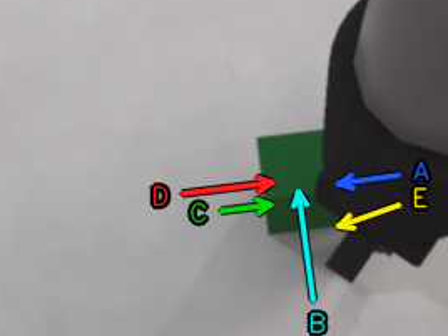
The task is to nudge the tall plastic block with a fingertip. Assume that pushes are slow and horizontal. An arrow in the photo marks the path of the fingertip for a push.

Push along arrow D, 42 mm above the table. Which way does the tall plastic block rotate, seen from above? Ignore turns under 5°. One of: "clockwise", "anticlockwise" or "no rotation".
no rotation
